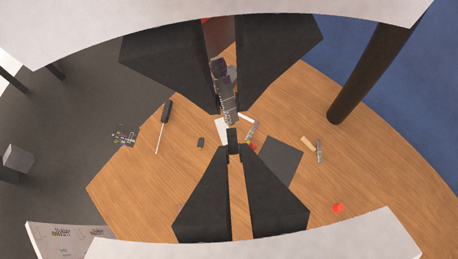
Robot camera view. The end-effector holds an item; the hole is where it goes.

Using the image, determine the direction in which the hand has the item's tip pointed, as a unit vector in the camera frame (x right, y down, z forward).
[0.19, 0.66, 0.73]

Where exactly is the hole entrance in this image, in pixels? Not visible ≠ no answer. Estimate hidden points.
(231, 128)

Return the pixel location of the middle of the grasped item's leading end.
(232, 124)

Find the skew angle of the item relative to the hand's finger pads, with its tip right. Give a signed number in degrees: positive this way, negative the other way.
5.7

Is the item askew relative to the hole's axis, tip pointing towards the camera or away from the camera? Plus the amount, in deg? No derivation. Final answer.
30.5° away

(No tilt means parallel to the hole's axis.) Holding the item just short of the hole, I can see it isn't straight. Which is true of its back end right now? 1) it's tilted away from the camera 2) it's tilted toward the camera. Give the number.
2

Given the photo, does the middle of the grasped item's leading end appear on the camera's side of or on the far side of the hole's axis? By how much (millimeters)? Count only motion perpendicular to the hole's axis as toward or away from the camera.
Hard to tell from this view: probably between 11 mm to the camera's side and 2 mm to the far side. A closer look or another angle would help.

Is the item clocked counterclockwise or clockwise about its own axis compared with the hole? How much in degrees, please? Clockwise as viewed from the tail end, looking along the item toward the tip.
Unclear from this view: probably between 2.0° counterclockwise and 88.0° counterclockwise. A closer look or another angle would help.

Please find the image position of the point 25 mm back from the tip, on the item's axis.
(227, 101)

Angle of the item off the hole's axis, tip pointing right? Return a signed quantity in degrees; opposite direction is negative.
5.5

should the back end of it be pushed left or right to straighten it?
right

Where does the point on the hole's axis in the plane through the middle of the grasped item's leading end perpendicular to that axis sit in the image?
(230, 123)

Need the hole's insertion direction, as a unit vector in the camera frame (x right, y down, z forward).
[0.11, 0.95, 0.29]

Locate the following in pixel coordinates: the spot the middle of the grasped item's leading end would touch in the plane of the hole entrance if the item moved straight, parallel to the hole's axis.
(233, 130)

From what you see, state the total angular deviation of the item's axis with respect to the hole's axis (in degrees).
30.9
